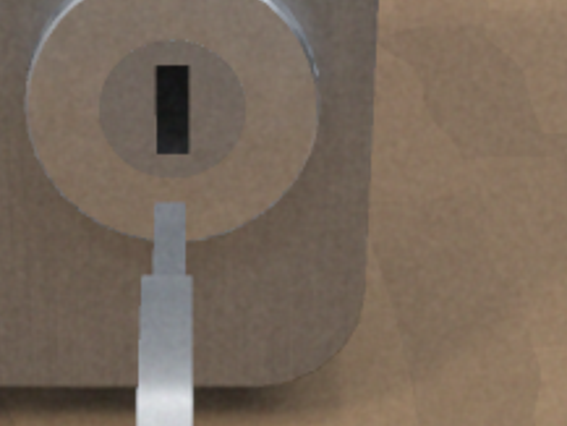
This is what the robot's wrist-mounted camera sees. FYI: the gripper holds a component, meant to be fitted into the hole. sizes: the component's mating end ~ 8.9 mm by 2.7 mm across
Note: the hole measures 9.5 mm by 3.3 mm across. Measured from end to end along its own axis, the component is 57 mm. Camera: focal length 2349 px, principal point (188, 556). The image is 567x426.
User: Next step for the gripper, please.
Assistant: It's lined up and straight, so slide it straight in.
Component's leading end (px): (170, 233)
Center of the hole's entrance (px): (172, 110)
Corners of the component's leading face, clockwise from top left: (155, 219), (185, 219), (185, 246), (155, 246)
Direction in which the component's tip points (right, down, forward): [0.00, -0.55, 0.83]
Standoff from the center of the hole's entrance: 28 mm
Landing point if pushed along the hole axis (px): (172, 111)
